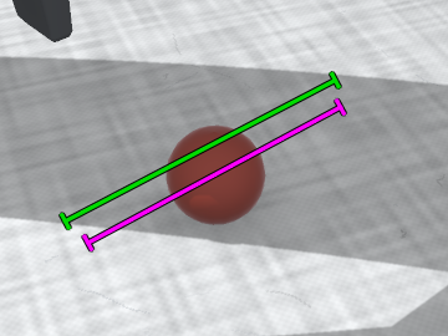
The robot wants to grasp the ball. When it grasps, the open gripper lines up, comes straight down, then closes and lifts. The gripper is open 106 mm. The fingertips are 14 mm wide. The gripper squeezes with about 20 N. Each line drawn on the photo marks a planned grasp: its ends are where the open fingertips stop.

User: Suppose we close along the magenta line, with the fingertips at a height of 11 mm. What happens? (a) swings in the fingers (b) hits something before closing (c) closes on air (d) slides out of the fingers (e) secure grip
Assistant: e
